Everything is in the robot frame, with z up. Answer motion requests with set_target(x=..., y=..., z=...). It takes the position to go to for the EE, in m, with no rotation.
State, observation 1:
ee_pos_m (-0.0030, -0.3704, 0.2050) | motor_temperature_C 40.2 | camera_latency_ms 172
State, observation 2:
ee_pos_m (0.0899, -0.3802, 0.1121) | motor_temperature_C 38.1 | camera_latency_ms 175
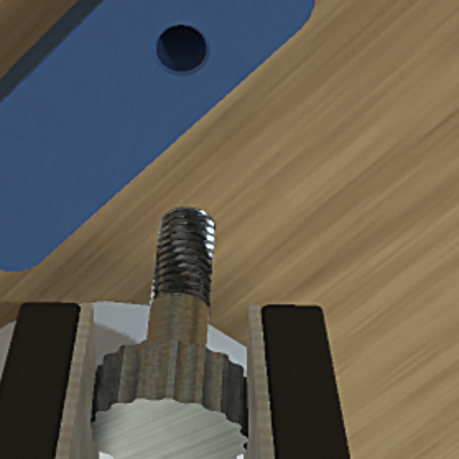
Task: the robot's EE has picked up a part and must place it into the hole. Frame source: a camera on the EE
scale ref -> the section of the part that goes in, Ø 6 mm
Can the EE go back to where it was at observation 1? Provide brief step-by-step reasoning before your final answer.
Now at (0.0899, -0.3802, 0.1121)
Move by (-0.0929, 0.0098, 0.0929)
x: 0.0899 - 0.0929 = -0.0030
y: -0.3802 + 0.0098 = -0.3704
z: 0.1121 + 0.0929 = 0.2050
Answer: set_target(x=-0.0030, y=-0.3704, z=0.2050)
